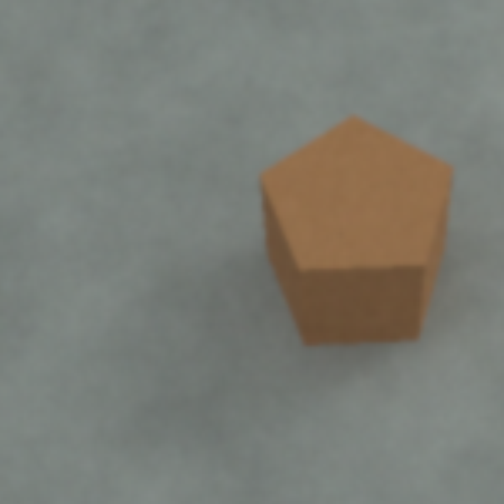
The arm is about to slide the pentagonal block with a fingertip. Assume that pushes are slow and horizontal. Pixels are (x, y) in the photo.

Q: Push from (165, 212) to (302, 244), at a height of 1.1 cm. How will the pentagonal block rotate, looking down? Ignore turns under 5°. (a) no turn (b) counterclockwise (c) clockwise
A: a
